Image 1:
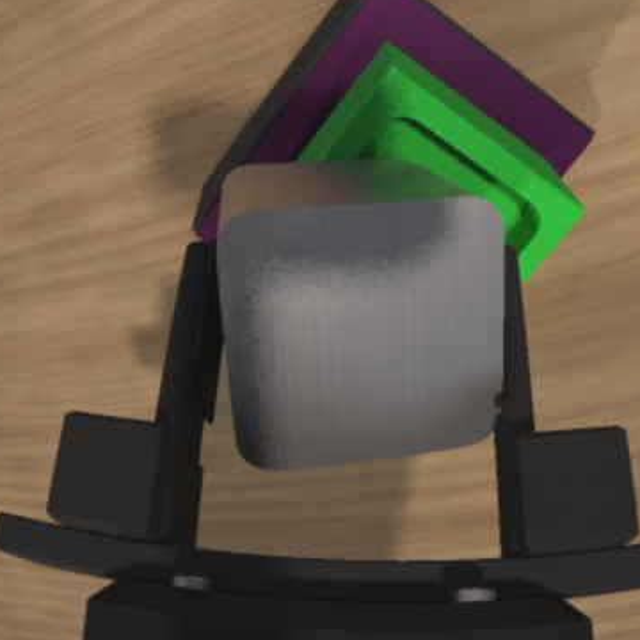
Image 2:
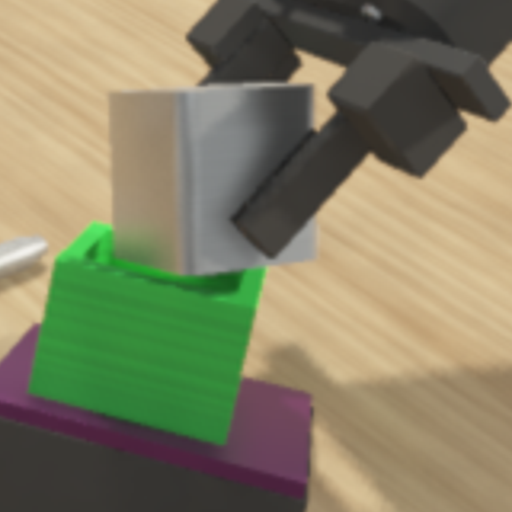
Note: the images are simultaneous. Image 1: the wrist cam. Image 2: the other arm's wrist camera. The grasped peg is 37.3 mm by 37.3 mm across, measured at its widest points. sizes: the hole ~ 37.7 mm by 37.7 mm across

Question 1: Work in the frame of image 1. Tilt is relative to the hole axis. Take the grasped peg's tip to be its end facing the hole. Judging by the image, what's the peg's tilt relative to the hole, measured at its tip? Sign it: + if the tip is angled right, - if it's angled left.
-11°

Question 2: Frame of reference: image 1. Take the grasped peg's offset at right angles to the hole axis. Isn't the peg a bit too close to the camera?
No

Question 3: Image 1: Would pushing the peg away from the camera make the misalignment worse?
Yes

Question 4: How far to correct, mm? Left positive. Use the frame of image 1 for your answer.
-16.6 mm

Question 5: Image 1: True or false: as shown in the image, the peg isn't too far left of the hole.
False

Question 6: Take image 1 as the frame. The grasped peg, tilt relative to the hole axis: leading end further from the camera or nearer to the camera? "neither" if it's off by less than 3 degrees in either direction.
Further
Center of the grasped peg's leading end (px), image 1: (327, 261)
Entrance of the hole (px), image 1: (415, 238)
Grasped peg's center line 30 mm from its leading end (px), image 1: (356, 316)
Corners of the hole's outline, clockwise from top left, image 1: (396, 105), (551, 217), (432, 353), (279, 256)
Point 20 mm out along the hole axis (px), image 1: (423, 287)
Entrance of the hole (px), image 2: (167, 260)
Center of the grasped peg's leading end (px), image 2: (213, 257)
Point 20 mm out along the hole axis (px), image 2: (184, 182)
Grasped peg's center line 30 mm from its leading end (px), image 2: (209, 129)
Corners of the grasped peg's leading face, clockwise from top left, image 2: (106, 255), (236, 240), (327, 258), (186, 276)
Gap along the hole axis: 6.3 mm
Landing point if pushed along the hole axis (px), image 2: (207, 282)
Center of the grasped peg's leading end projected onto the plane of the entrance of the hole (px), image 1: (329, 247)

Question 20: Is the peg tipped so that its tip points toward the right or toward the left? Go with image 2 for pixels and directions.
Its tip points toward the right.

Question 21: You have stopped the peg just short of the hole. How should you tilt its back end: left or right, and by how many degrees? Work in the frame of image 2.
Right, 14°
